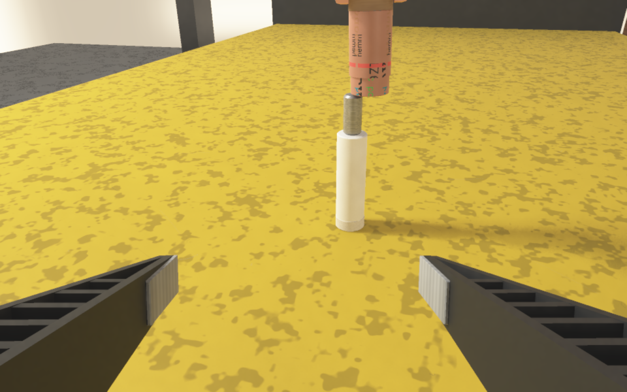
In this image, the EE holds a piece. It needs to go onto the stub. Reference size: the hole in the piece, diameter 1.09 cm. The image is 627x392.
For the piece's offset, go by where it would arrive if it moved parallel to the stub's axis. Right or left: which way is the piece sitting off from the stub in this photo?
right
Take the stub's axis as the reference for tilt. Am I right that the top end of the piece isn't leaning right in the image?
Yes
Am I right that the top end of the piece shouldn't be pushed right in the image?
No
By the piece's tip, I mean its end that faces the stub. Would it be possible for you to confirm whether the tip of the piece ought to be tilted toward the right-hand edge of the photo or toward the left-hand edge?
It ought to be tilted toward the left-hand edge.
